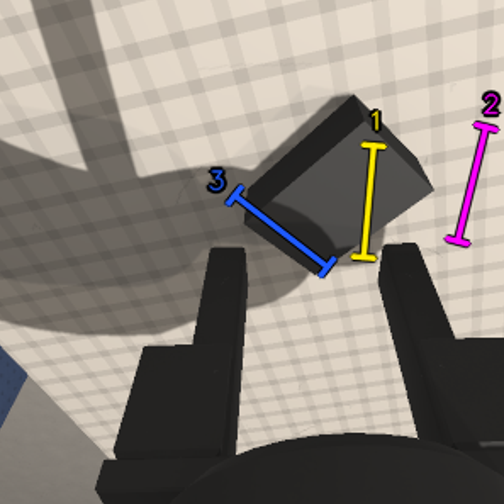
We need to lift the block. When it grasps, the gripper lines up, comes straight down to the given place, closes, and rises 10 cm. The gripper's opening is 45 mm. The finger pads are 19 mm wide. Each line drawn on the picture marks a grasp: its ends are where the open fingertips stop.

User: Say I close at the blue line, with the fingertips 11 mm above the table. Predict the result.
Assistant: It's held firmly, and lifts cleanly.
